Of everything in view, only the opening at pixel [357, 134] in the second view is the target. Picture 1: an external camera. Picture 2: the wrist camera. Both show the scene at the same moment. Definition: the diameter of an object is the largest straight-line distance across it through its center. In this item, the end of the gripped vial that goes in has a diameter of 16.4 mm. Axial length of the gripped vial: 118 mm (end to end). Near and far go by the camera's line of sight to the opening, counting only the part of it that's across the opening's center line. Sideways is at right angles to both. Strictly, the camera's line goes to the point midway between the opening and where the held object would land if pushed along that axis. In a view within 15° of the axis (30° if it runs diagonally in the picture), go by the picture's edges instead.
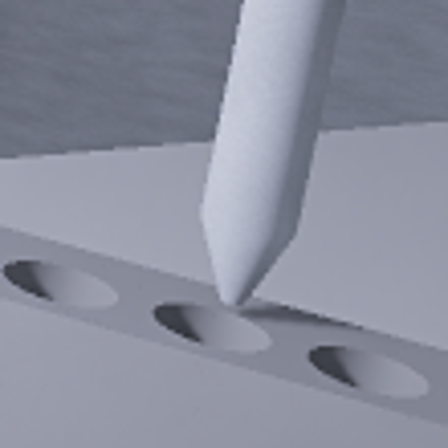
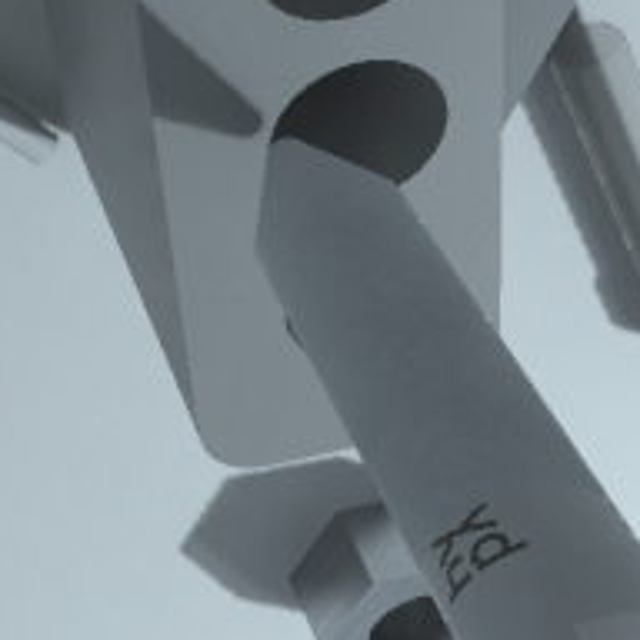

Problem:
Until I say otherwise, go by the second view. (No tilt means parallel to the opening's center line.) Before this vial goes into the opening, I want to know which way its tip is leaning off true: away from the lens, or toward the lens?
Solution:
Toward the lens
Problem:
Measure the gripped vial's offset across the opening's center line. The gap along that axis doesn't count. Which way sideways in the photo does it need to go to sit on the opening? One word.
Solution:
right
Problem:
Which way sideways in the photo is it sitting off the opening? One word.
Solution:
left
